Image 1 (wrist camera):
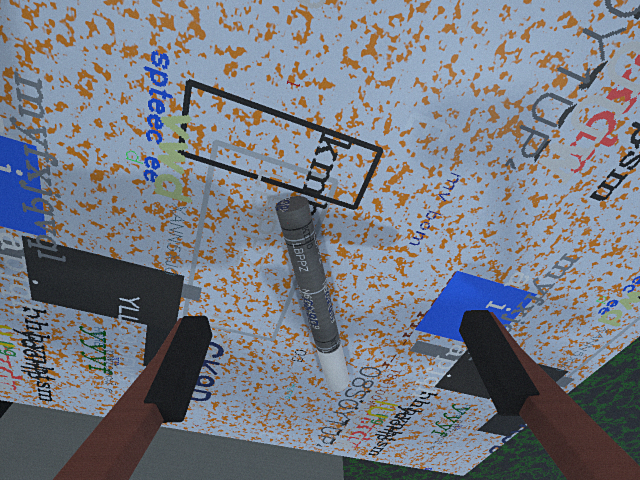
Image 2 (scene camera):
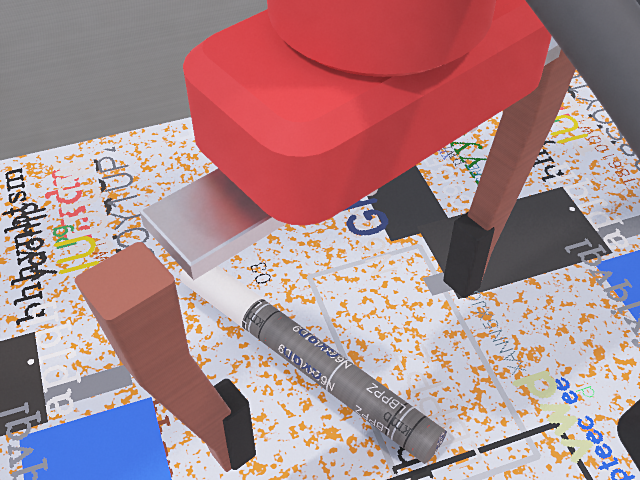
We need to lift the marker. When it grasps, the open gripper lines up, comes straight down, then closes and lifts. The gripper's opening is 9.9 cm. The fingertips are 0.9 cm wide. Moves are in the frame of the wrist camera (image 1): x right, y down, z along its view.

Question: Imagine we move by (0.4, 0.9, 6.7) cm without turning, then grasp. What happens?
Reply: It's held firmly, and lifts cleanly.

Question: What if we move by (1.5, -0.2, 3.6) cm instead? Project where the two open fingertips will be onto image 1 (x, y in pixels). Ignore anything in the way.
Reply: (264, 303) and (460, 299)

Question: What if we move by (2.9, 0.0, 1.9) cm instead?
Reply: (288, 315) and (507, 310)

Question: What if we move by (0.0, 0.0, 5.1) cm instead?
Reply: (241, 301) and (421, 298)

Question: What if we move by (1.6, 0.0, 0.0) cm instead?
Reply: (249, 325) and (500, 320)

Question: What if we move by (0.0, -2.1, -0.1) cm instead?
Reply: (210, 273) and (461, 268)

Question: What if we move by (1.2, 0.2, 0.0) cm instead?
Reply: (240, 329) and (491, 324)
